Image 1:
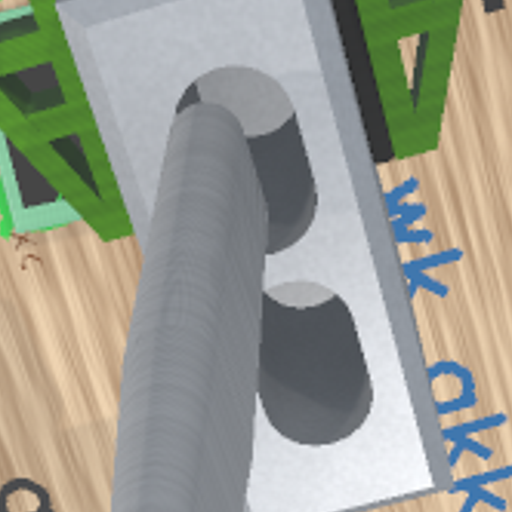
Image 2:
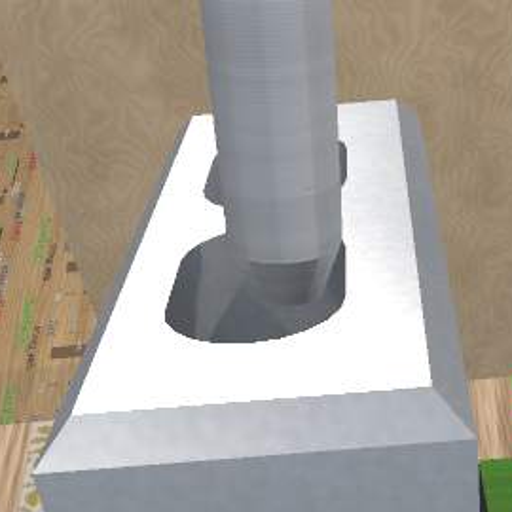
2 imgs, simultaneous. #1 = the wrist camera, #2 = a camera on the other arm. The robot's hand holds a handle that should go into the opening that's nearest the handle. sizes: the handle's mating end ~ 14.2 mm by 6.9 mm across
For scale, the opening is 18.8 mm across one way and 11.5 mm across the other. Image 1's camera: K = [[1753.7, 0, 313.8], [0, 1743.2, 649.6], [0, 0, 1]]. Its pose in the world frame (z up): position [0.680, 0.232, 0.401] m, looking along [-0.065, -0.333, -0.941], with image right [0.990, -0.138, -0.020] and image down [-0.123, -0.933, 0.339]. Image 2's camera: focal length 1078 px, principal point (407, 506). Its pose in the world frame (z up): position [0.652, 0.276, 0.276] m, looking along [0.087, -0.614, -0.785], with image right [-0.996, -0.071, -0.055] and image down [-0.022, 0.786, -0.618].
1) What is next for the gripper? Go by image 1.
Swing the handle's back end 3° to the right, pivoting on its leading end. Move the handle 2.4 mm to the right. Then slide it straight in.
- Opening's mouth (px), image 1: (246, 163)
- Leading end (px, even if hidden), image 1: (221, 161)
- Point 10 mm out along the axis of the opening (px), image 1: (248, 202)
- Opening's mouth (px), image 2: (259, 278)
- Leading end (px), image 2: (291, 277)
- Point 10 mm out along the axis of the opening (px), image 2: (235, 124)
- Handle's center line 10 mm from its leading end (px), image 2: (279, 121)
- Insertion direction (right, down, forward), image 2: [0.07, 0.81, 0.58]
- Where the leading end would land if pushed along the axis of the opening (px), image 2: (292, 281)
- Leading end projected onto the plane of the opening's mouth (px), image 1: (221, 160)
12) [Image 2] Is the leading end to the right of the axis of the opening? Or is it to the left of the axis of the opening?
Right
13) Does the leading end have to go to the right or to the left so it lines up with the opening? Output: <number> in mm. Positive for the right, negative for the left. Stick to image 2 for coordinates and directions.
-2.1
